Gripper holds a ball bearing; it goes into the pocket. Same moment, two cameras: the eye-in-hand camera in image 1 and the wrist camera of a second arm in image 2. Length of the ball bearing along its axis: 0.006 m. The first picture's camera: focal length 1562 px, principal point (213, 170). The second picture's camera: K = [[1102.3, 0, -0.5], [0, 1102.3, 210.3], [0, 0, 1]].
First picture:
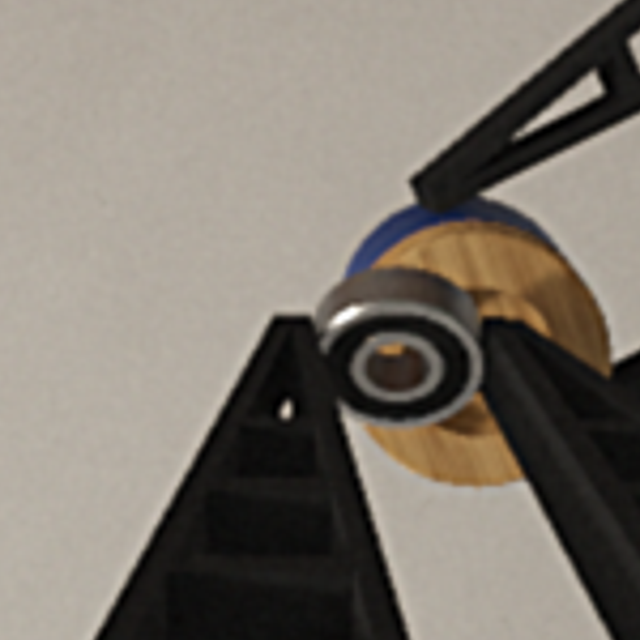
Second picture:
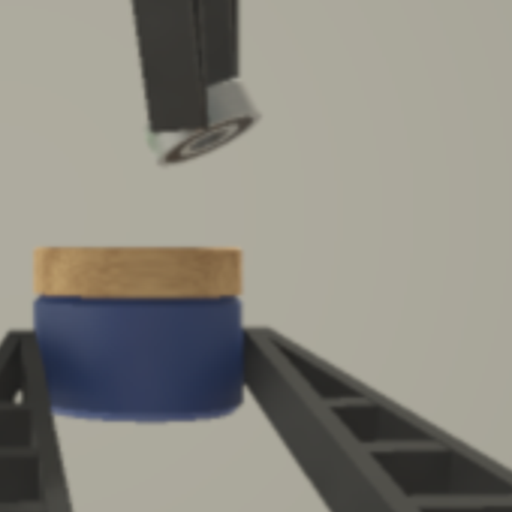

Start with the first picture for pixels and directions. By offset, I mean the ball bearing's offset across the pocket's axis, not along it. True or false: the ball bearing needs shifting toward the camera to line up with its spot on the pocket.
False
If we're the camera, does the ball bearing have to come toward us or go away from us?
away from us
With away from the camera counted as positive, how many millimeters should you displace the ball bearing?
11.9 mm
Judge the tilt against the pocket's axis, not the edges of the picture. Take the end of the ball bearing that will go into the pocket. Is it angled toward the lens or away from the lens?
Toward the lens
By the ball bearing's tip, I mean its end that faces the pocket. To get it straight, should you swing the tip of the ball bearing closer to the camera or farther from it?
farther
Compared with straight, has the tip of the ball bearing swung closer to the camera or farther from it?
closer
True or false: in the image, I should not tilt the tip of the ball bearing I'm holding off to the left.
False
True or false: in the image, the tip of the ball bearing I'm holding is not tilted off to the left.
True
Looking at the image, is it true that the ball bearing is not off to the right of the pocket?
Yes
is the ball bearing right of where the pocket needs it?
no
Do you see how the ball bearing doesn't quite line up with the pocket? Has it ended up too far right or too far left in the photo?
It's ended up too far left.
